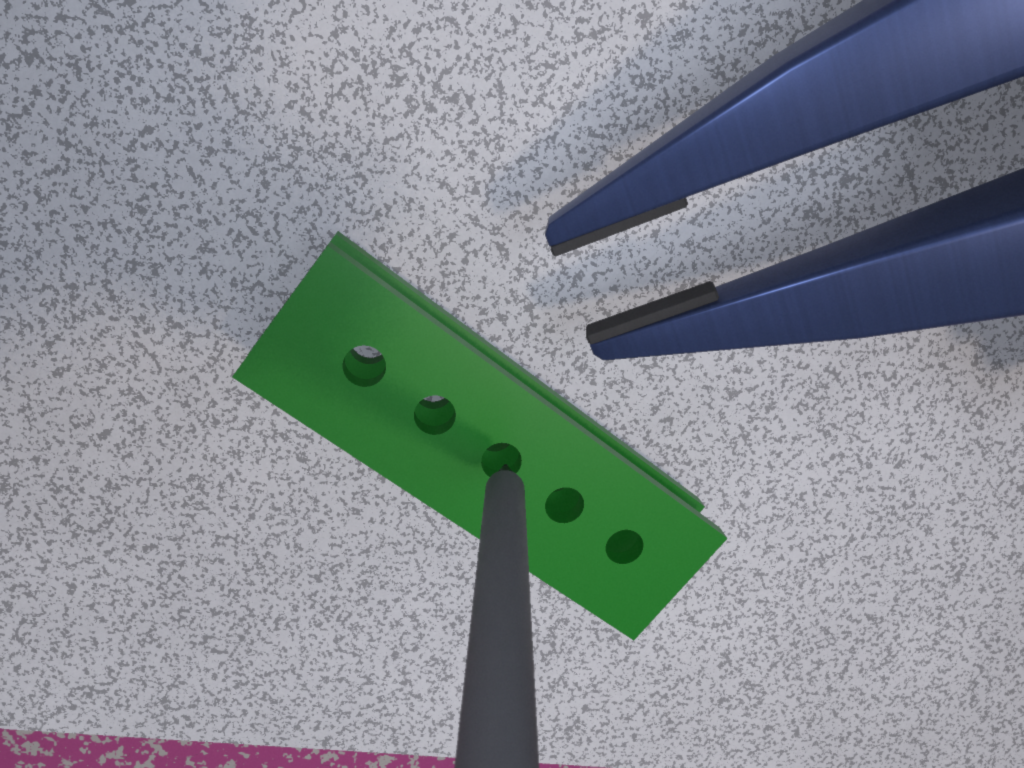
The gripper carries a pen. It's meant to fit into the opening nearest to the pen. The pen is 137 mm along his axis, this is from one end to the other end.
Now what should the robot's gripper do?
Swing the pen's back end 4° right and 10° away from the camera, pivoting on its leading end. Move the pen 0.6 mm left and 1.0 mm towards the camera. Then guide it straight in.
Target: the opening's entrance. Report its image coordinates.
(501, 461)
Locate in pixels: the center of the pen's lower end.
(505, 465)
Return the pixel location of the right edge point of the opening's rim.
(521, 456)
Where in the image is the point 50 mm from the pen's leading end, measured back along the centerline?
(503, 553)
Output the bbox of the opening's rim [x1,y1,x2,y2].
[481, 442, 521, 480]
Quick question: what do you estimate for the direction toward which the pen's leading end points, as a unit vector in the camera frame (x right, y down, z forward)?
[0.00, -0.16, 0.99]
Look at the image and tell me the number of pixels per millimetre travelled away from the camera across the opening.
4.5
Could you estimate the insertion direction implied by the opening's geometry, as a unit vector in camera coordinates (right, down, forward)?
[-0.10, -0.31, 0.94]
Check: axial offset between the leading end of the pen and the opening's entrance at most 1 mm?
yes
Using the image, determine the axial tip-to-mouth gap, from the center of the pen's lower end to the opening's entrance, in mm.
0.2 mm
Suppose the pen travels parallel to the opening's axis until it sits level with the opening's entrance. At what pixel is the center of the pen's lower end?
(505, 465)
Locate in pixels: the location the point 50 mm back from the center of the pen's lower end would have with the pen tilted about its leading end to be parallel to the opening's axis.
(538, 602)
